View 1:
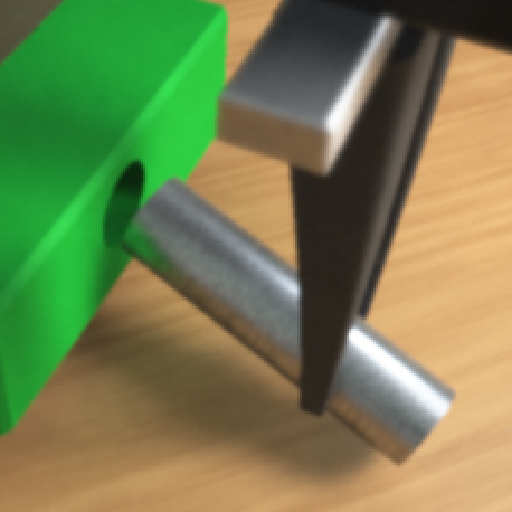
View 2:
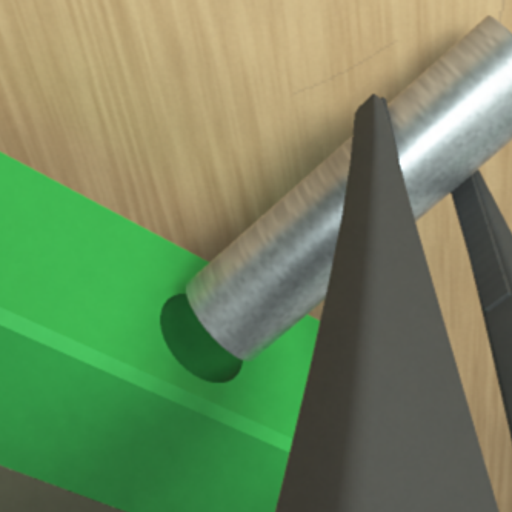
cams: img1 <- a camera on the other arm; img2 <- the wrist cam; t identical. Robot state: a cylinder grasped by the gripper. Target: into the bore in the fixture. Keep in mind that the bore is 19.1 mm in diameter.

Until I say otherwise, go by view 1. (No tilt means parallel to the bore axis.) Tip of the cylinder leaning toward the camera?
Yes

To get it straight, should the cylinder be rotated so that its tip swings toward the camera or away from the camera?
Away from the camera
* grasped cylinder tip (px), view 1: (150, 213)
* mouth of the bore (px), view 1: (124, 204)
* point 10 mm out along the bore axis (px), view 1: (168, 219)
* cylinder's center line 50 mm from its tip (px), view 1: (344, 364)
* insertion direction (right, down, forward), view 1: [-0.86, -0.30, 0.41]
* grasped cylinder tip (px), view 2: (221, 319)
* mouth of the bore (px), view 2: (202, 336)
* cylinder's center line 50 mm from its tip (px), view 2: (430, 138)
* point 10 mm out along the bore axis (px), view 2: (235, 308)
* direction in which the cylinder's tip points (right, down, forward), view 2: [-0.73, 0.66, 0.19]
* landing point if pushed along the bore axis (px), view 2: (202, 336)
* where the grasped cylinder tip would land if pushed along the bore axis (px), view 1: (124, 204)
